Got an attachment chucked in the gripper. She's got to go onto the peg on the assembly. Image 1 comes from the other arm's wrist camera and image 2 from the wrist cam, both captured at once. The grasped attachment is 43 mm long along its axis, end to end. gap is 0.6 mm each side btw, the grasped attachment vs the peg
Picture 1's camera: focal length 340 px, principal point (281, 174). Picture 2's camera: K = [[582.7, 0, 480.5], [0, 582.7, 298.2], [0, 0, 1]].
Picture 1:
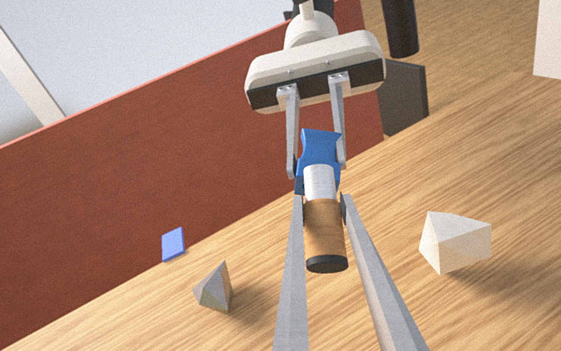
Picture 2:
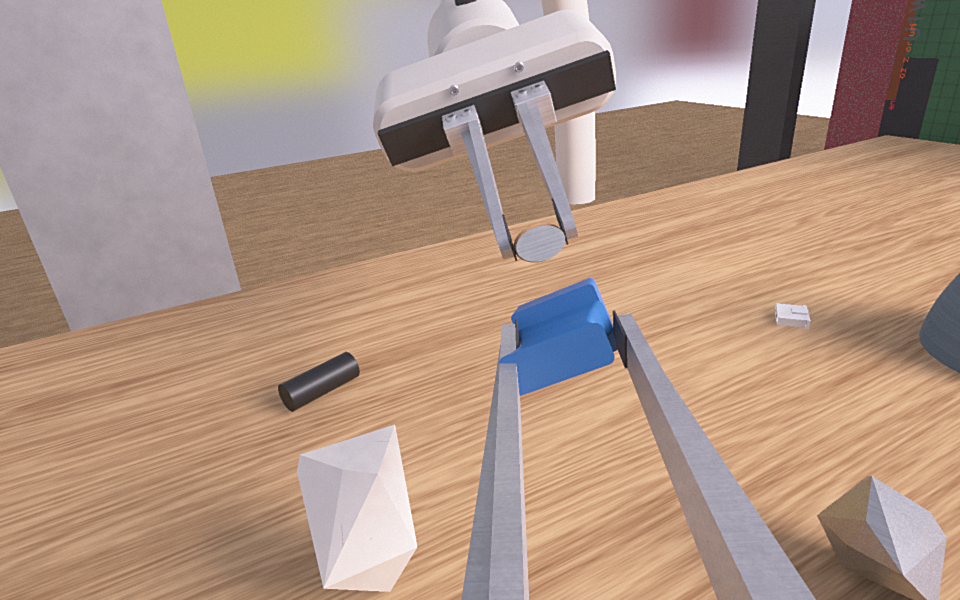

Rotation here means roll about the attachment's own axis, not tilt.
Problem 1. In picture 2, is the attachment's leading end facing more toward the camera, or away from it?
Away
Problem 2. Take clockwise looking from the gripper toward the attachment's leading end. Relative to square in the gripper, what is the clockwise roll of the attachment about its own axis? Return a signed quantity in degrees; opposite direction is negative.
-18
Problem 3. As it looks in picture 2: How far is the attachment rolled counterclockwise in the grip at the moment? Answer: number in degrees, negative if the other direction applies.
+18
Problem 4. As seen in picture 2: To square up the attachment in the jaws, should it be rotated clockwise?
Yes
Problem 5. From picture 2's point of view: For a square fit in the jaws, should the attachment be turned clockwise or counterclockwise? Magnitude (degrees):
Clockwise, 18°
